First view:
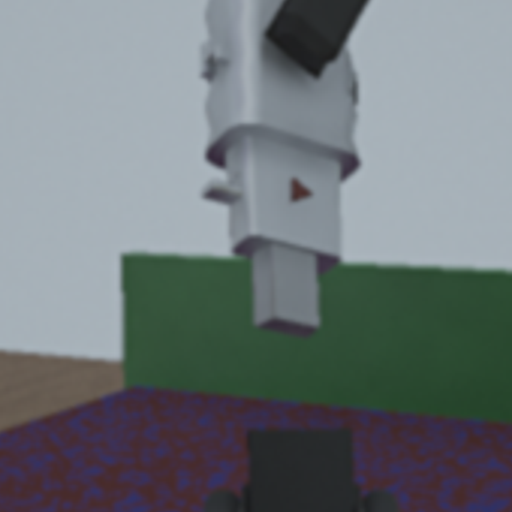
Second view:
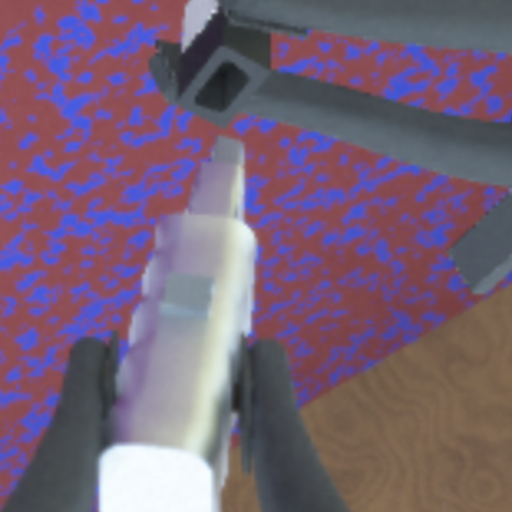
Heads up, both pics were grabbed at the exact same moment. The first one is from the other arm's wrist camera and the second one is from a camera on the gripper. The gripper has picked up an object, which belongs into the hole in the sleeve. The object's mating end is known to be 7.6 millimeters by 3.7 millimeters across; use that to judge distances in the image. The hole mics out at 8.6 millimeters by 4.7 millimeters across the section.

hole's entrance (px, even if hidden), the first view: [299, 436]
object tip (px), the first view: [289, 327]
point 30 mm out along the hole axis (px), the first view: [294, 198]
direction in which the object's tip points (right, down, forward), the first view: [0.04, 0.90, -0.43]
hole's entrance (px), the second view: [222, 88]
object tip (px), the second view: [229, 159]
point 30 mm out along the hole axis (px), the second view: [215, 242]
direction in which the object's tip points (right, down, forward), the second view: [0.15, -0.57, 0.81]
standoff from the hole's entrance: 12.6 mm
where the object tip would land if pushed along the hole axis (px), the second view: [231, 100]
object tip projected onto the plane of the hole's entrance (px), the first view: [290, 432]
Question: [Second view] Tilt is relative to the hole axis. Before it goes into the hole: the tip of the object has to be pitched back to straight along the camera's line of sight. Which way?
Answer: Toward the lens
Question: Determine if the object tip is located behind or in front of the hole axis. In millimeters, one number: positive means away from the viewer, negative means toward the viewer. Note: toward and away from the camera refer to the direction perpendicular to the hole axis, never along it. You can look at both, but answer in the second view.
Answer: 1.9
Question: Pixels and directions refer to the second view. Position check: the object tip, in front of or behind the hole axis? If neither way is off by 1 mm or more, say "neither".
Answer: behind
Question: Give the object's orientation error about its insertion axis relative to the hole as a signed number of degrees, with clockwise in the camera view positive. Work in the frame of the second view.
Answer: -30°
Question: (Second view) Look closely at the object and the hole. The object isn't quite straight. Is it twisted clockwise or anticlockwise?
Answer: anticlockwise
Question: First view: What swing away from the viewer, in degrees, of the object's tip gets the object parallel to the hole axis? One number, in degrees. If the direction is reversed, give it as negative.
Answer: 6
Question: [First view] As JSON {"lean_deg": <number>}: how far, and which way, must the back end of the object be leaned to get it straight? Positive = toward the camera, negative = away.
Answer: {"lean_deg": 6}
